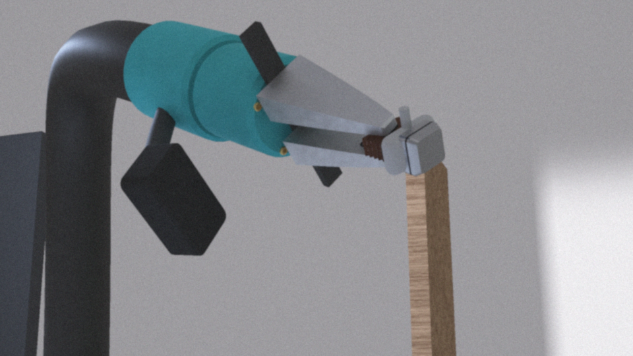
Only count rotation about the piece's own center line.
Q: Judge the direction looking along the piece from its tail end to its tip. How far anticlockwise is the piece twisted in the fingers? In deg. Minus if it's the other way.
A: 17
